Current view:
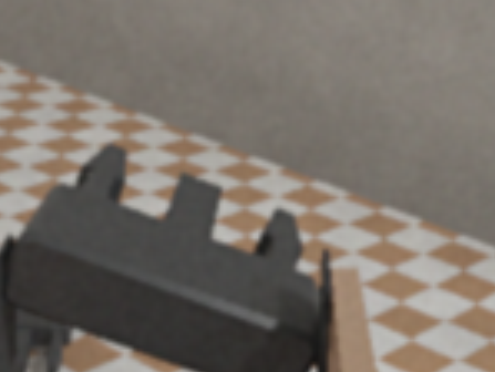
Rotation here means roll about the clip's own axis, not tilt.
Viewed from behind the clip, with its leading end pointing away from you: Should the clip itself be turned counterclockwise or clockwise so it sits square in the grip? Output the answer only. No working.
Counterclockwise
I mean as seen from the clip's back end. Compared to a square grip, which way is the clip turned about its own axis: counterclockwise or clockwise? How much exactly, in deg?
19° clockwise
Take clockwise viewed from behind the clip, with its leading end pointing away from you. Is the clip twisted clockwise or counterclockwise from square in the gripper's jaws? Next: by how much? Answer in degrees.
19° clockwise
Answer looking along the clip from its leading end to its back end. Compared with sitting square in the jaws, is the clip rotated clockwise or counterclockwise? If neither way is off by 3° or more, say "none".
Counterclockwise
